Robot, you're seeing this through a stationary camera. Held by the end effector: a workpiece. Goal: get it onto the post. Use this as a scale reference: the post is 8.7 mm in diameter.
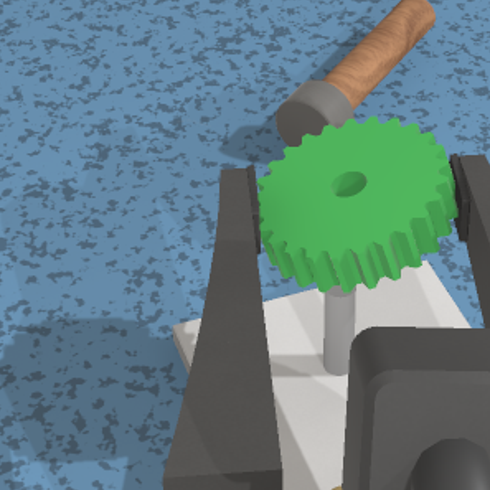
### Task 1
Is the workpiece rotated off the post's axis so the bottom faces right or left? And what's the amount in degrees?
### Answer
Right, 16°

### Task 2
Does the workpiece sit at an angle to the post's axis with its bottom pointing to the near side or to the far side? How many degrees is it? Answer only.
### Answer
Far side, 3°

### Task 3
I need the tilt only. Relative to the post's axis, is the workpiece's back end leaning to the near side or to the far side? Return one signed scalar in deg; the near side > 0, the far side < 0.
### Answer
3

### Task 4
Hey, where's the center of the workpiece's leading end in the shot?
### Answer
(360, 218)

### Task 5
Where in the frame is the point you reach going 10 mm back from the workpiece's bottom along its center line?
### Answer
(351, 191)

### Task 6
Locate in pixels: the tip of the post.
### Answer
(340, 286)

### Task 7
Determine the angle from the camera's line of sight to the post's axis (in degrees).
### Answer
48°

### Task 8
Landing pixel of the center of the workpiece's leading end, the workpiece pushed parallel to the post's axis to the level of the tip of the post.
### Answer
(359, 285)

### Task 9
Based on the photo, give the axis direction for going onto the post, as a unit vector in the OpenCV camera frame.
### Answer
[0.00, 0.83, 0.55]

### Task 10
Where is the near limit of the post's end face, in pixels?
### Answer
(339, 297)

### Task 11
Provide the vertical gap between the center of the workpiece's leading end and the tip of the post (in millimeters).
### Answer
24.0 mm

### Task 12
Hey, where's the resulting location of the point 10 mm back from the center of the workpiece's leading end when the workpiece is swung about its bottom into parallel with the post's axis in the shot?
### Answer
(361, 189)

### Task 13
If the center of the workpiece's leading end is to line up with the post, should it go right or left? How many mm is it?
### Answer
Left, 5.2 mm

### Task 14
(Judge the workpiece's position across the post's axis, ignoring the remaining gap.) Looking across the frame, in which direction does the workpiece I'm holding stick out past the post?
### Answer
To the right.

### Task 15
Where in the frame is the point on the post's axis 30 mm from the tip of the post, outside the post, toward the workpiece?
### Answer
(341, 201)

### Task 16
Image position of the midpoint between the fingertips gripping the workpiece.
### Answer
(352, 179)

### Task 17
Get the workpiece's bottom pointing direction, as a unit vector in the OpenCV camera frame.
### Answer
[0.27, 0.78, 0.57]

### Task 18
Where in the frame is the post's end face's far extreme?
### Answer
(340, 275)
